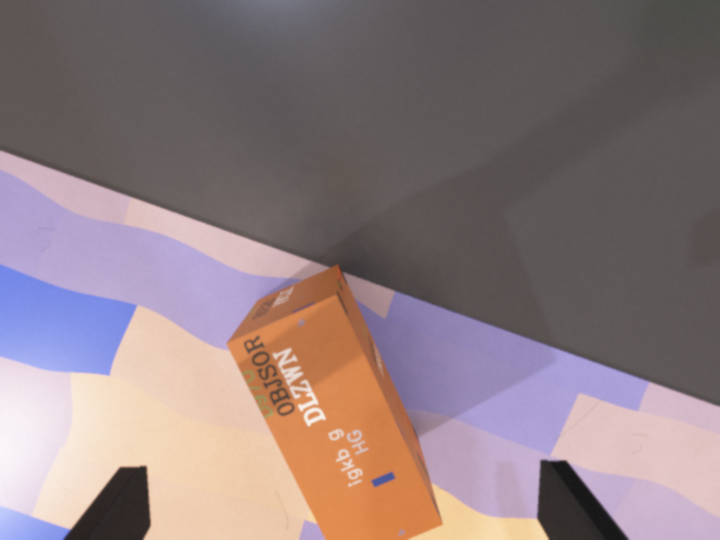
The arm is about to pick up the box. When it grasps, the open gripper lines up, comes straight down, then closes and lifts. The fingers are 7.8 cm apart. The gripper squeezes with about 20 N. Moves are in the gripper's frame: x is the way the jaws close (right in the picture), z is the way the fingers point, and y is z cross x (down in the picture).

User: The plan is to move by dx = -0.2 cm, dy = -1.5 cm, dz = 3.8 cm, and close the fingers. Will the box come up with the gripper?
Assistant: Yes.
